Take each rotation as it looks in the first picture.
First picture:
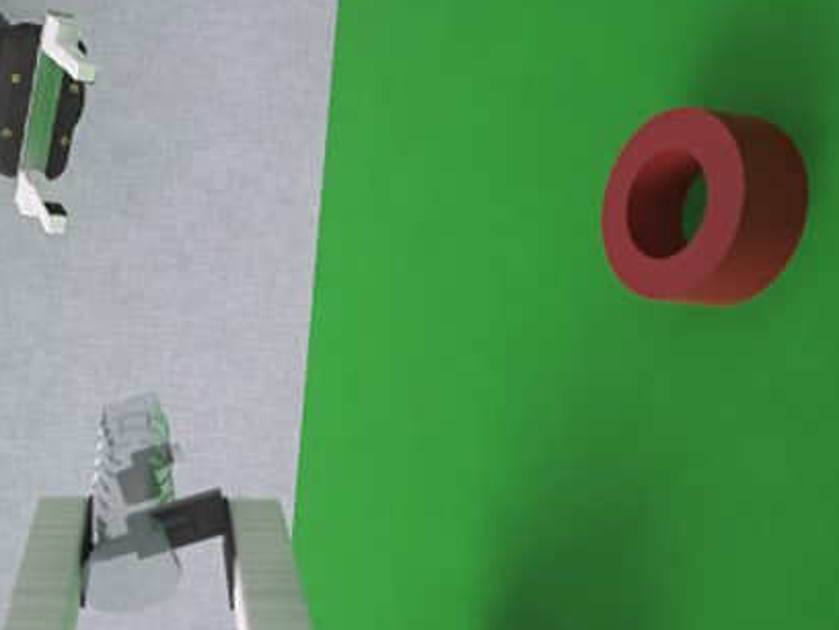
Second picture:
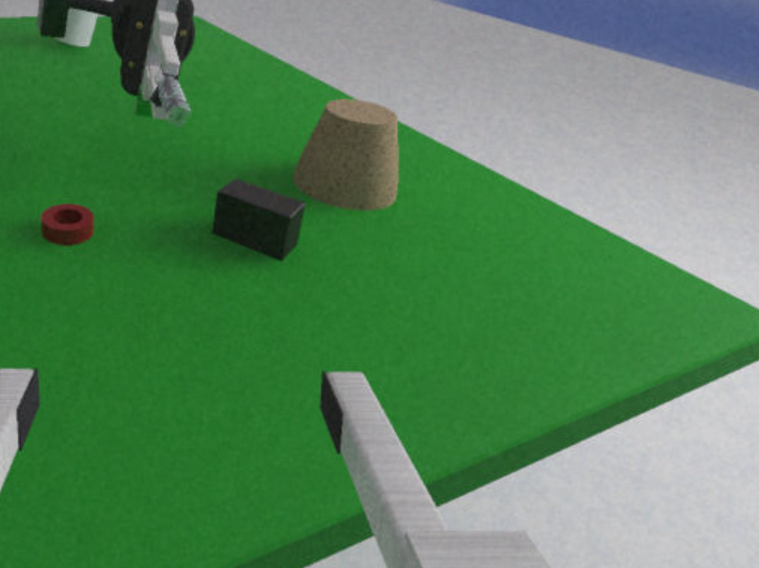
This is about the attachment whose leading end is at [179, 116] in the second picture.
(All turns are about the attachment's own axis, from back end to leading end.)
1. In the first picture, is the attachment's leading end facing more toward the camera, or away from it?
away

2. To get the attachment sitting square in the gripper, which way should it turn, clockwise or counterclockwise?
clockwise
